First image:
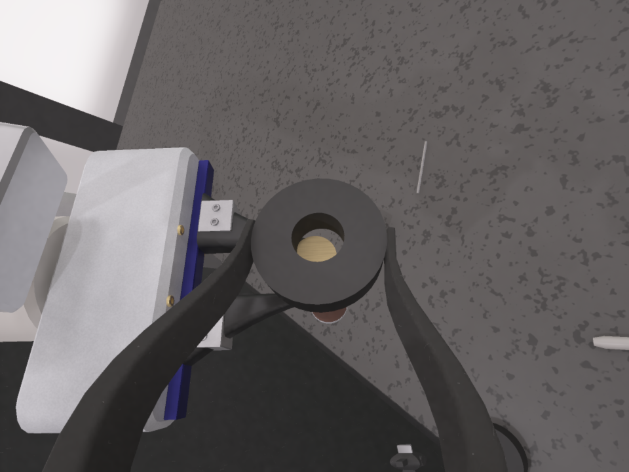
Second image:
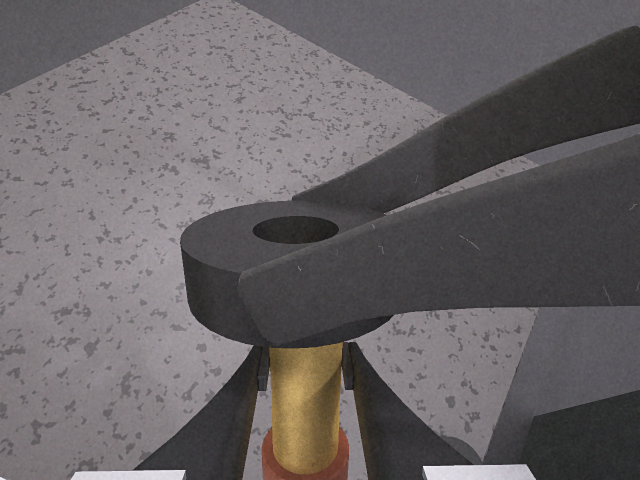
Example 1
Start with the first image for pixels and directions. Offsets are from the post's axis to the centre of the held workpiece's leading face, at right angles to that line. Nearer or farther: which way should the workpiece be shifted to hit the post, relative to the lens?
Nearer
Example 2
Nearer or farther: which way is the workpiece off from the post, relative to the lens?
Farther
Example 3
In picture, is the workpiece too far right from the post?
Yes
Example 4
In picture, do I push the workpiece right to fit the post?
No
